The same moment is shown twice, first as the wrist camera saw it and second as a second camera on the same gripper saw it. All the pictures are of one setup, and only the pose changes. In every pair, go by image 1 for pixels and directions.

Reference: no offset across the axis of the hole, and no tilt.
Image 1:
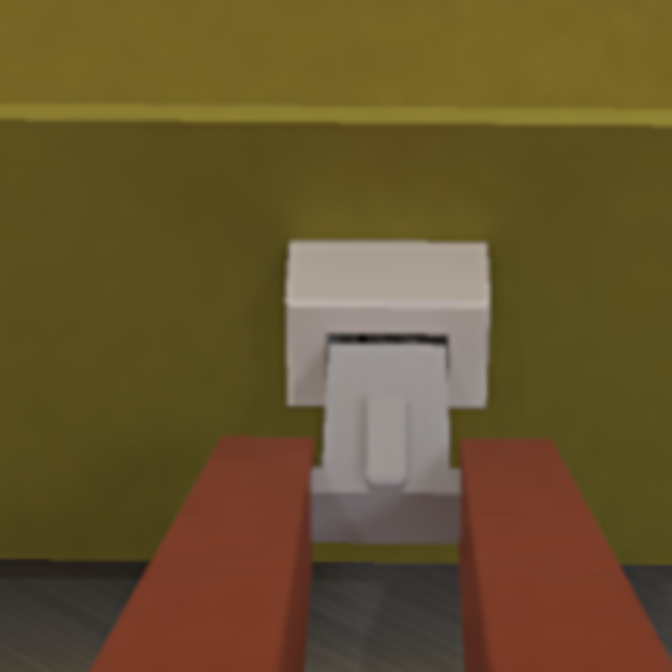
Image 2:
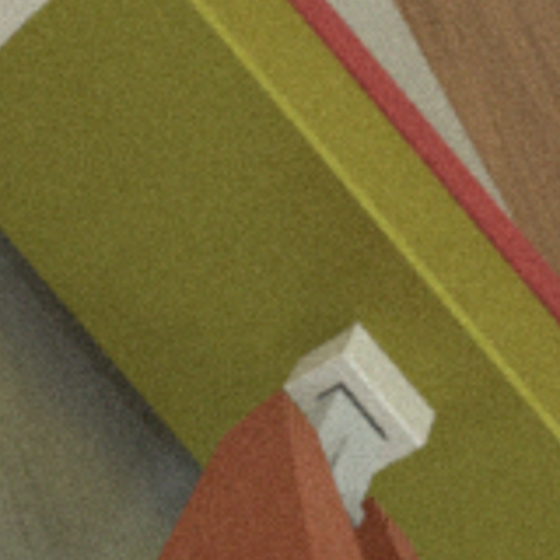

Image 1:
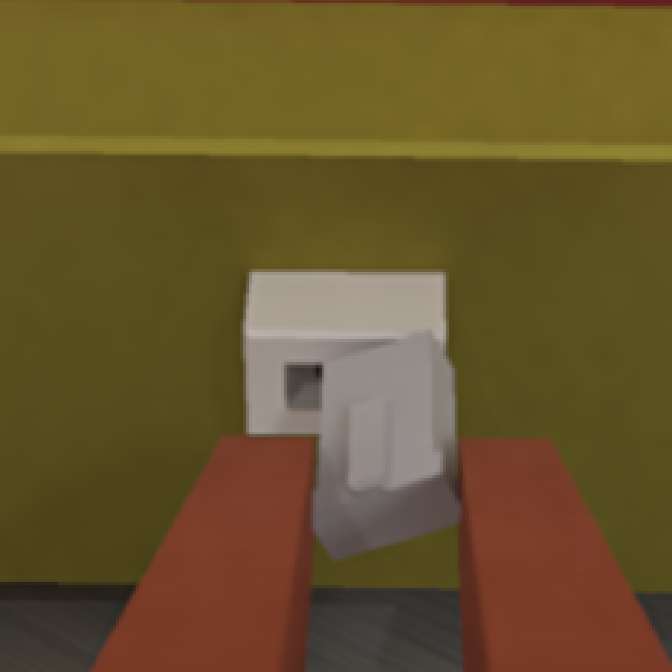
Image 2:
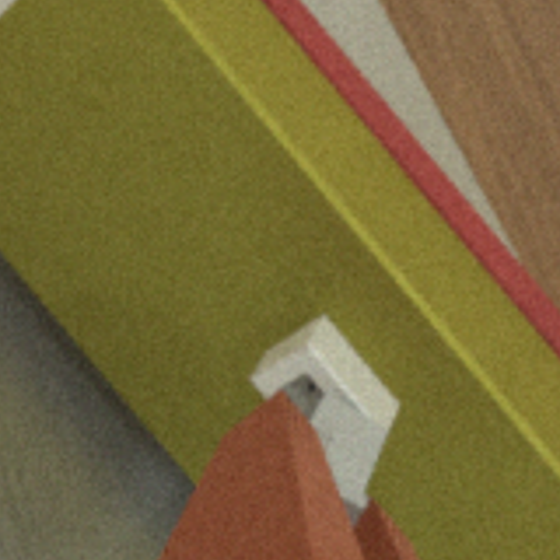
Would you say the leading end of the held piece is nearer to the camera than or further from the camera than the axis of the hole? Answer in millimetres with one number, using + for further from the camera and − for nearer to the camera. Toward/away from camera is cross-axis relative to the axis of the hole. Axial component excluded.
-3.7
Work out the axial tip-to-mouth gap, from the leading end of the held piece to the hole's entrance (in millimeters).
0.9

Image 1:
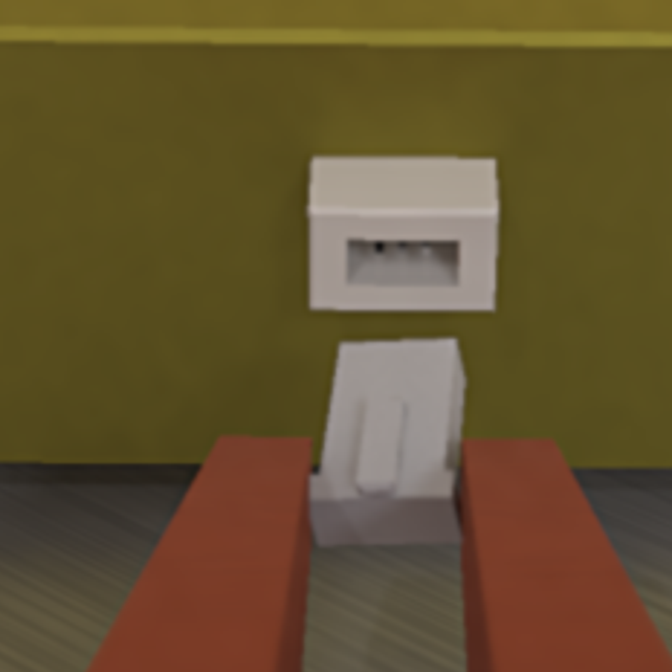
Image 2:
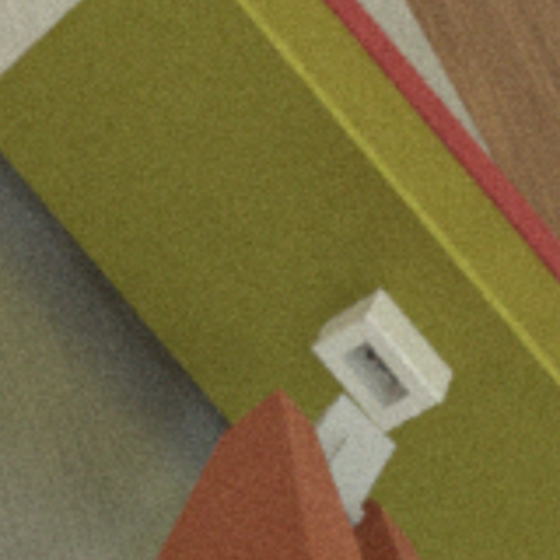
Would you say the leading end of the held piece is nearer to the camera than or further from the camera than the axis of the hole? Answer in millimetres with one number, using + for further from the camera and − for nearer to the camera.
-1.9
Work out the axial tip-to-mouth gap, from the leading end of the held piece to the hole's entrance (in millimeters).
12.2

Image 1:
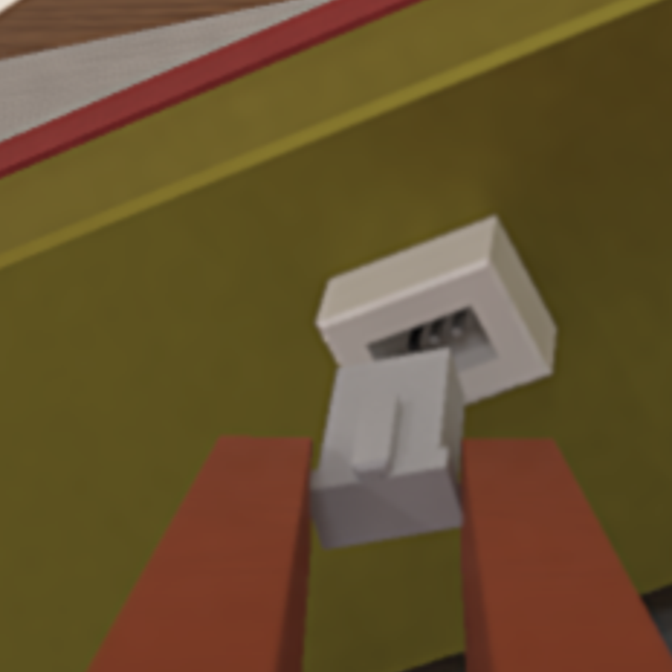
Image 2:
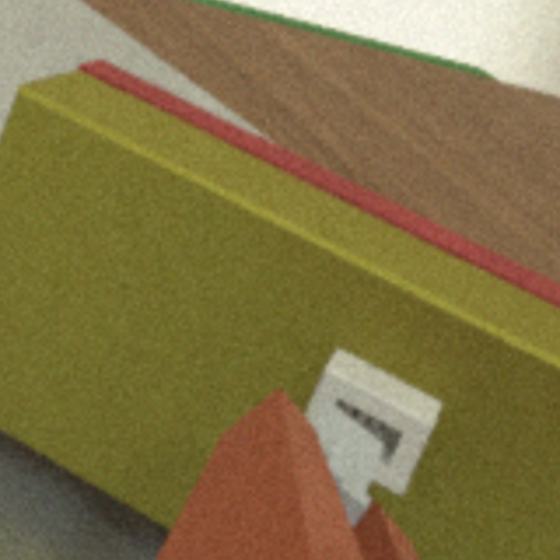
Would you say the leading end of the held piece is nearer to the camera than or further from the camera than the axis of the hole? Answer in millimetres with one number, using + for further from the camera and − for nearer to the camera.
+0.5
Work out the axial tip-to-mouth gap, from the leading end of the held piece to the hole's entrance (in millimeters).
3.8

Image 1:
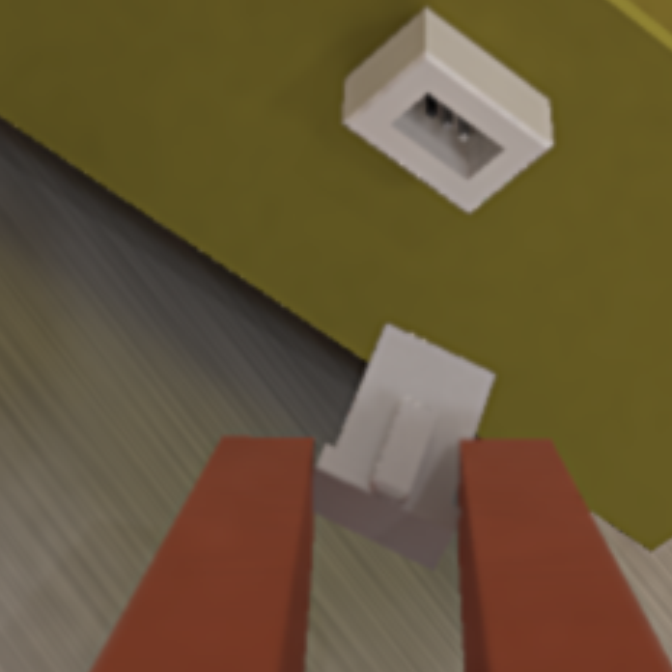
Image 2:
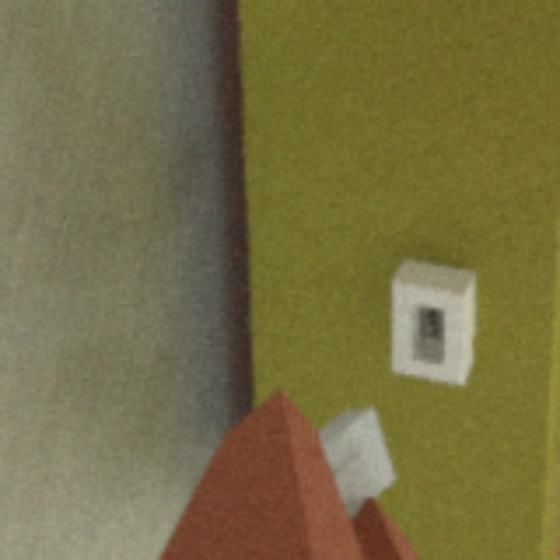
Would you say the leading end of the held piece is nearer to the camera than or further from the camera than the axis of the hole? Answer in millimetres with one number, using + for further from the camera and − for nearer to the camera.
-0.5
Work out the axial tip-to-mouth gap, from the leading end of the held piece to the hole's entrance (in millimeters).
26.5
